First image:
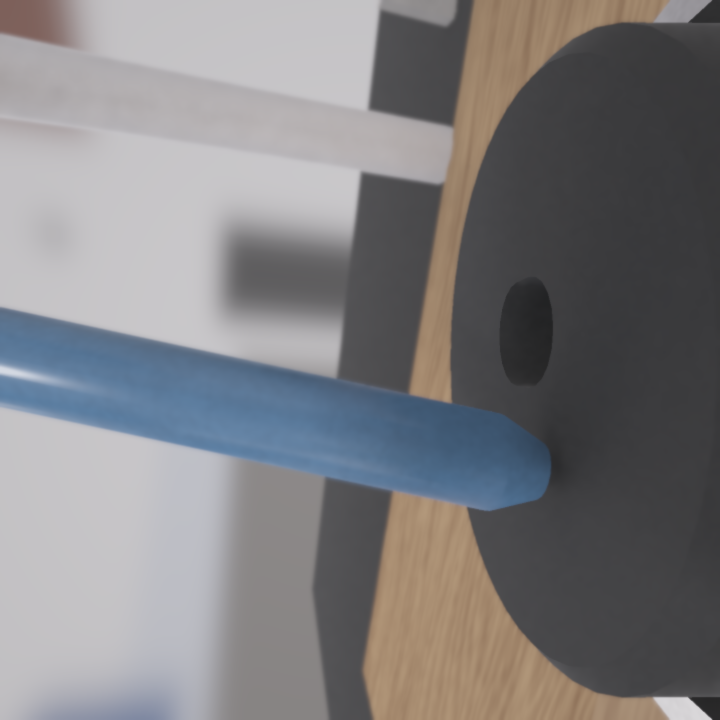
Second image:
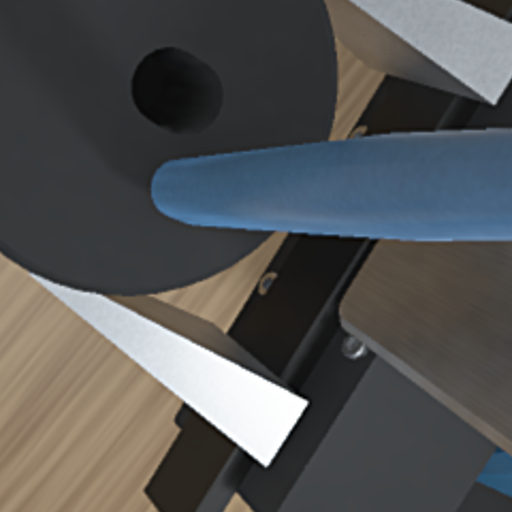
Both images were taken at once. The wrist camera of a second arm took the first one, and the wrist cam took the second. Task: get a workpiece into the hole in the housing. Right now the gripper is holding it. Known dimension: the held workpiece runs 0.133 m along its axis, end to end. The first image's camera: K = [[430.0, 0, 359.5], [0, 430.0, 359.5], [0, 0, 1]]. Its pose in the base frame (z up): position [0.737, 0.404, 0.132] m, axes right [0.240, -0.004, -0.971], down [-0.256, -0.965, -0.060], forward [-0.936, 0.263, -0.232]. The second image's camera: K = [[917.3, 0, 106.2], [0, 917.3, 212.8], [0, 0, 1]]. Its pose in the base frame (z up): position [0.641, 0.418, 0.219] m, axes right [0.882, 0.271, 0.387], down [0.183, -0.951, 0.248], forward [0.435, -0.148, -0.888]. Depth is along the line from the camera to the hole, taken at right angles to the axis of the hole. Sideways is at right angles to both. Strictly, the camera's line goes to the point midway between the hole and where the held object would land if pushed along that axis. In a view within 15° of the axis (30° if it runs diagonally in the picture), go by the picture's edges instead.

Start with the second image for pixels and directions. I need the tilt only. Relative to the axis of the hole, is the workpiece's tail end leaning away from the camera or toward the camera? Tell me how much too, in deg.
1 degree away
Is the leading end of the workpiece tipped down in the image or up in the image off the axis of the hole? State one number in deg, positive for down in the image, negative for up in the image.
12
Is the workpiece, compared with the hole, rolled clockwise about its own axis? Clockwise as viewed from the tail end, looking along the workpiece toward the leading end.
no
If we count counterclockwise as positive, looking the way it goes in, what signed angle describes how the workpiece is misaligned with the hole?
9°
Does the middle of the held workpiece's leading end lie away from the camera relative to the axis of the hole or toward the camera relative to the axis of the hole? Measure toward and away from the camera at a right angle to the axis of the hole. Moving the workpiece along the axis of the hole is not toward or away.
away
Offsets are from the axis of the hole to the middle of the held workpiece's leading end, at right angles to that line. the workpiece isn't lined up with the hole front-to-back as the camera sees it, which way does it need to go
forward, toward the camera
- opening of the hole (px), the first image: x=522, y=333
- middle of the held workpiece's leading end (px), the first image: x=532, y=469
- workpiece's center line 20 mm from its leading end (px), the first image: x=299, y=419
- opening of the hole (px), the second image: x=177, y=91
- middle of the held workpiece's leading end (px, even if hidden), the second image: x=177, y=192
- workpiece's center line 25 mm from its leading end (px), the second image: x=255, y=190
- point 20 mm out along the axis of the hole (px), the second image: x=220, y=104
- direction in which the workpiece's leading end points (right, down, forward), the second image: [-0.28, -0.01, 0.96]
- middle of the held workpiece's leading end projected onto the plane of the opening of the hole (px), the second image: x=174, y=190
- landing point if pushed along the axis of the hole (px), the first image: x=553, y=469
